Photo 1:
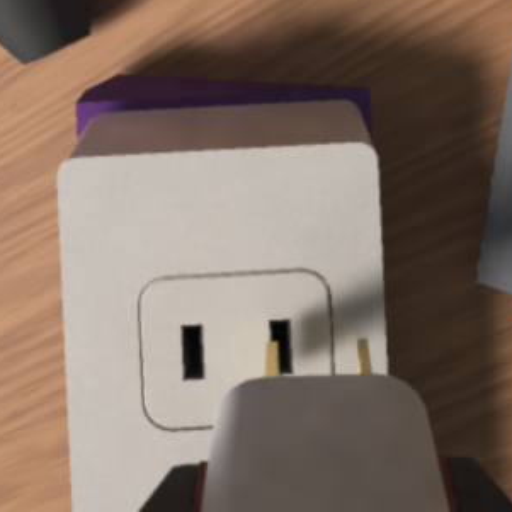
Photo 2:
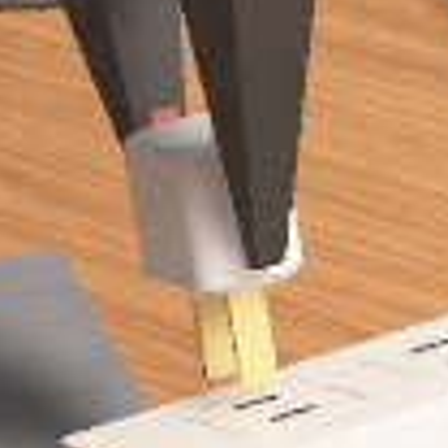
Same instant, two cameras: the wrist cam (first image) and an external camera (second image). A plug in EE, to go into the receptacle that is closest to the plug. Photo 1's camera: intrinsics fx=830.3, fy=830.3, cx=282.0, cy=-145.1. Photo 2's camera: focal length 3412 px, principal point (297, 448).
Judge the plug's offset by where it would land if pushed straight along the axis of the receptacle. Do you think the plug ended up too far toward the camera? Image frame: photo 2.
No

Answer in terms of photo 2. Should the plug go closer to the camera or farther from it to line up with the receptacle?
Closer

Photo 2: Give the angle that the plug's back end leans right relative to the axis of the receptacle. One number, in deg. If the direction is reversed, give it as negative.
2

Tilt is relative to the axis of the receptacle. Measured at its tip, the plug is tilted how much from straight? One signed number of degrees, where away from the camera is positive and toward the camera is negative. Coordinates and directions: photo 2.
+2°

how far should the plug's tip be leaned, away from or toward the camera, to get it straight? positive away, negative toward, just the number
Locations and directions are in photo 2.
-2°
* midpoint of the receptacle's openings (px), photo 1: (237, 349)
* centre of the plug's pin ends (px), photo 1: (317, 360)
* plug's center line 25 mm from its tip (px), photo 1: (323, 500)
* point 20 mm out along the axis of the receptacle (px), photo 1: (231, 448)
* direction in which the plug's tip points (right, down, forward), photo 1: [0.02, -0.02, 1.00]
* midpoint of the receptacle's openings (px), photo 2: (273, 407)
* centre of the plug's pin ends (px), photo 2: (241, 382)
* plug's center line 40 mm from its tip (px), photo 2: (201, 139)
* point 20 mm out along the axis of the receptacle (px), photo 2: (249, 285)
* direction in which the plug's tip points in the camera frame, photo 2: [0.15, 0.95, 0.28]
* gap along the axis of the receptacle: 3 mm
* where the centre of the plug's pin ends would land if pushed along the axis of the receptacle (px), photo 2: (244, 397)
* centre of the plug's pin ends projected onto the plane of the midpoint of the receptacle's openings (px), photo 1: (316, 349)
